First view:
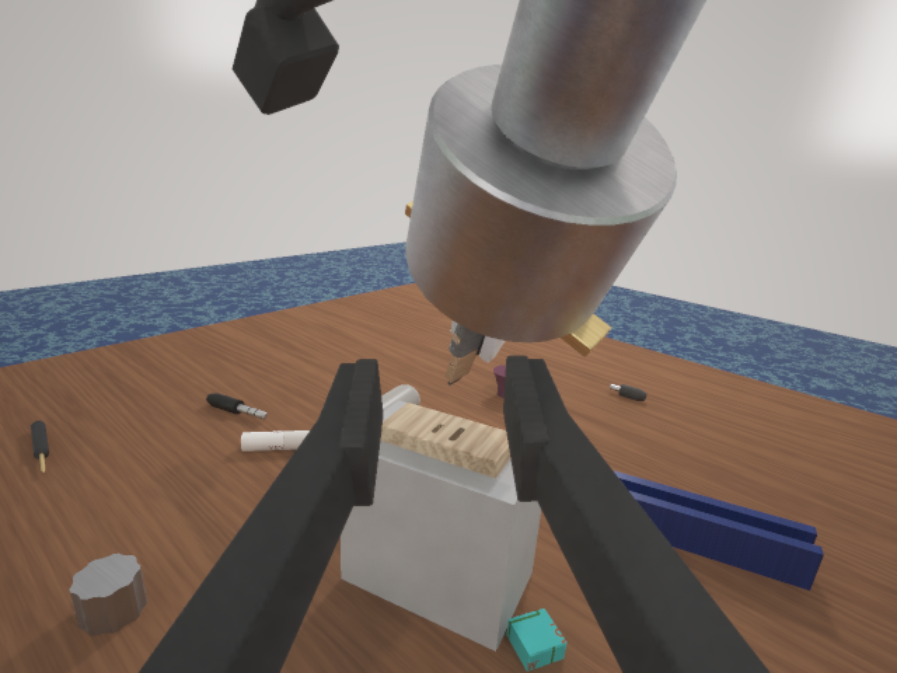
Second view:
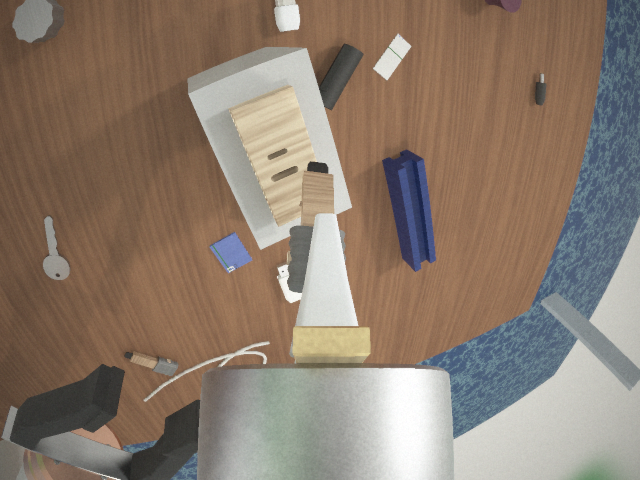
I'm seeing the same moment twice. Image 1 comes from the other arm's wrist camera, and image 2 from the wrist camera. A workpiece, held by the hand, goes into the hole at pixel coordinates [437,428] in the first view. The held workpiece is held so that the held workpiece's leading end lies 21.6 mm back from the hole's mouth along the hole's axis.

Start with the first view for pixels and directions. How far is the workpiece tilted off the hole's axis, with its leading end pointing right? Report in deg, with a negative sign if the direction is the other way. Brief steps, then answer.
Leading end at [454, 381]
30 mm back along its center line: [467, 348]
If it were straight, that would be at [458, 325]
The difference has a component of 9.7 px right
At about 2.13 px/mm, that's 9.7 / 2.13 = 4.6 mm
Its back end leans asin(4.6 / 30) = 9° that way, so its leading end points left
So: -9
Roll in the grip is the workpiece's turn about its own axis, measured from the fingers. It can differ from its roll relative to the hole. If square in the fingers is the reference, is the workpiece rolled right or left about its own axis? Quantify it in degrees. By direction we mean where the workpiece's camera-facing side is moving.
left, 11°
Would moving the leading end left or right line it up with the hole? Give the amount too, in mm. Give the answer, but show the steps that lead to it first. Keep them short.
Leading end at [454, 381], hole at [437, 428]
Gap along the axis ≈ 21.6 mm
Pushed straight in, it lands at [451, 419]
Its miss has a component of 13.5 px right
Scale that way ≈ 1.96 px/mm
Offset = 13.5 / 1.96 = 6.9 mm
So: left, 6.9 mm
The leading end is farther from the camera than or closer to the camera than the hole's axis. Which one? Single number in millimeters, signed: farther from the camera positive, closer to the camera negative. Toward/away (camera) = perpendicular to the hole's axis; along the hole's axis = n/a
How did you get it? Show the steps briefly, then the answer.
The first view: leading end at [454, 381], hole at [437, 428]
The second view: leading end at [317, 163], hole at [277, 154]
Let g be the gap along the axis, d the offset away from the first view's camera, and s the offset to the right in the first view
s ≈ 6.9 mm
In the first view it looks 23.5 mm out along the axis: 0.87 g + 0.5 d - 0.01 s = 23.5
In the second view it looks 10.5 mm across the axis (right is positive): 0.99 d + 0.11 s = 10.5
Solving: g = 21.4 mm, d = 9.8 mm
So: 9.8
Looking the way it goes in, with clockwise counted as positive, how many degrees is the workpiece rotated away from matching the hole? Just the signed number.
+23
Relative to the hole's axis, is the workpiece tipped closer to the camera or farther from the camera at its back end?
closer
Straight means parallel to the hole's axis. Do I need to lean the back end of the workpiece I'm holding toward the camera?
No.
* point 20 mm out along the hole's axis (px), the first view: [439, 392]
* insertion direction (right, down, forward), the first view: [-0.06, 0.94, 0.35]
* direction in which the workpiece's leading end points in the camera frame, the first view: [-0.19, 0.57, 0.80]
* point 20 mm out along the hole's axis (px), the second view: [289, 168]
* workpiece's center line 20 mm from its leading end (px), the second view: [317, 202]
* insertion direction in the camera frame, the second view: [-0.35, -0.51, 0.78]
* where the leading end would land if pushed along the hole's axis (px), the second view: [301, 148]
